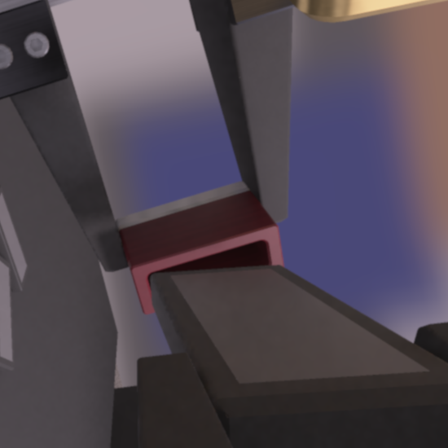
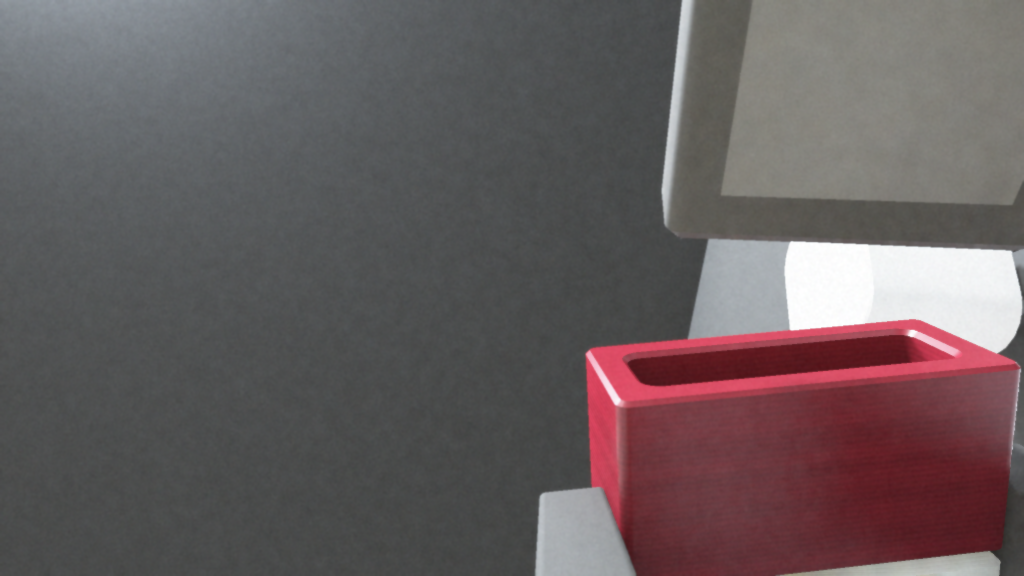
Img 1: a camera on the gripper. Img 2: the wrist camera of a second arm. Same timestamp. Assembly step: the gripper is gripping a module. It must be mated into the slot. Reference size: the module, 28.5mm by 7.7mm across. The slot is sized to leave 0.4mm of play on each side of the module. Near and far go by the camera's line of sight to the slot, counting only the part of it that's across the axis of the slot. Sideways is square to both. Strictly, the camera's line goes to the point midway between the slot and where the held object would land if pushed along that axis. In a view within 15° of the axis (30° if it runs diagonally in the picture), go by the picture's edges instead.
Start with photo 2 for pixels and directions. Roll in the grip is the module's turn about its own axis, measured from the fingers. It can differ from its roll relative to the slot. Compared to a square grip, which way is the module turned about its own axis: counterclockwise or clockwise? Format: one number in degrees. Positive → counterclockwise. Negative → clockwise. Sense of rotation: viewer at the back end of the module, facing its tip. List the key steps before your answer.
Across its tip, its midline runs from (676, 222) to (1002, 234)
Square in the fingers, that would run from (676, 224) to (1001, 233)
So it's rolled about 1° clockwise
Final answer: -1

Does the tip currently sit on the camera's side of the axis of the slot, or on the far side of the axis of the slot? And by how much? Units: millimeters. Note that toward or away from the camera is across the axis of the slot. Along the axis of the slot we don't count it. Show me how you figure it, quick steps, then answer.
Photo 2: tip at (835, 228), slot at (786, 355)
Photo 1: tip at (216, 285), slot at (209, 271)
Let g be the gap along the axis, d the offset away from photo 2's camera, and s the offset to the right in photo 2
s ≈ 3.7 mm
In photo 2 it looks 10.7 mm out along the axis: 0.95 g + 0.33 d - 0.01 s = 10.7
In photo 1 it looks 0.0 mm across the axis (right is positive): -0.62 d - 0.79 s = 0.0
Solving: g = 12.9 mm, d = -4.7 mm
Final answer: 4.7 mm to the camera's side

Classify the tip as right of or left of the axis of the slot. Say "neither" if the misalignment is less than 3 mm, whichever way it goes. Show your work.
Tip at (835, 228), slot at (786, 355)
Gap along the axis ≈ 13.0 mm
Pushed straight in, it lands at (830, 376)
Its miss has a component of 44.2 px right
Scale that way ≈ 11.84 px/mm
Offset = 44.2 / 11.84 = 3.7 mm
Final answer: right

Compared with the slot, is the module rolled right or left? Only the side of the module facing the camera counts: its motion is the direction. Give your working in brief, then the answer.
Across its tip, its midline runs from (676, 222) to (1002, 234)
Matched to the slot, that would run from (682, 241) to (984, 215)
So it's rolled about 13° left
Final answer: left

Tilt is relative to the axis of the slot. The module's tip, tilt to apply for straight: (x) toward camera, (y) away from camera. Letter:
x
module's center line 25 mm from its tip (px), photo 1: (245, 316)
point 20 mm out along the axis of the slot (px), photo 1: (235, 324)
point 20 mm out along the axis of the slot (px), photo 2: (791, 141)
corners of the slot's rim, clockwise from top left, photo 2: (623, 355), (907, 328), (964, 355), (646, 385)
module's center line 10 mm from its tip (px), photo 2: (867, 115)
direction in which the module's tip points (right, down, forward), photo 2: [0.03, 0.79, 0.61]
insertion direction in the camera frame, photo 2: [0.06, 0.97, 0.24]
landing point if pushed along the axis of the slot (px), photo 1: (199, 253)
